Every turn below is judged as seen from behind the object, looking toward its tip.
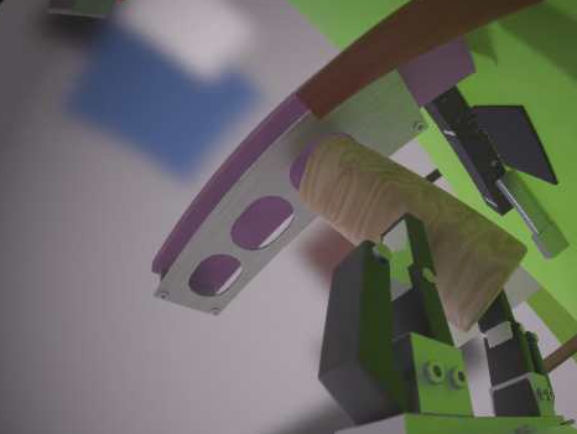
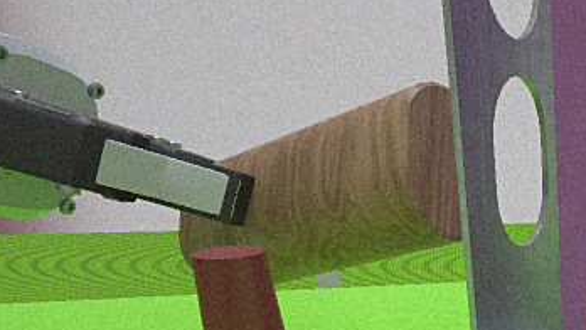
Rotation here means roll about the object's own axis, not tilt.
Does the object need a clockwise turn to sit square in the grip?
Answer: yes

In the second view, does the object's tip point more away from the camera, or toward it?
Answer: toward
